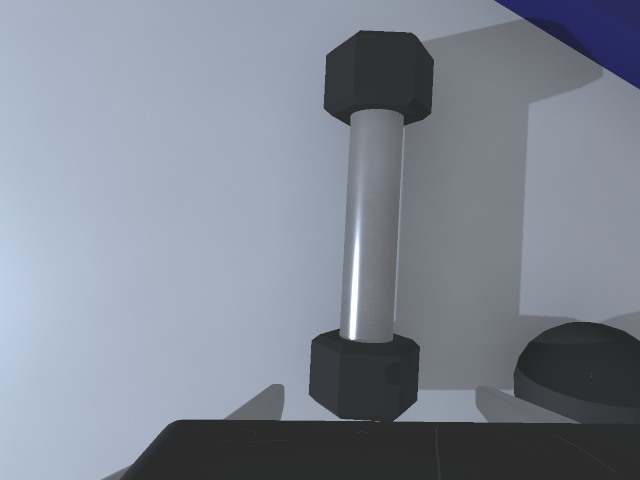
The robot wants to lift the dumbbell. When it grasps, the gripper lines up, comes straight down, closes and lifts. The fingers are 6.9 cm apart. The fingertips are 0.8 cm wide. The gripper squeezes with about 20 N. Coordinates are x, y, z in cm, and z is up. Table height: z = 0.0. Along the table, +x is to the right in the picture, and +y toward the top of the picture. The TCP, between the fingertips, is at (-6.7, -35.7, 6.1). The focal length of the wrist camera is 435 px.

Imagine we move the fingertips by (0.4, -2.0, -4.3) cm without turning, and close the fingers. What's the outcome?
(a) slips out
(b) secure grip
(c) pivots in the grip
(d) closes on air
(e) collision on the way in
a

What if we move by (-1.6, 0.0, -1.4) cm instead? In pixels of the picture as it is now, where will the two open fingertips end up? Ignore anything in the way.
(248, 382) and (423, 384)

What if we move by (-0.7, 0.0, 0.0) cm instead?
(266, 394) and (456, 396)

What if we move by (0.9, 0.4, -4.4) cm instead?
(312, 352) and (461, 354)

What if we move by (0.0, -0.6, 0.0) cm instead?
(284, 410) and (475, 412)
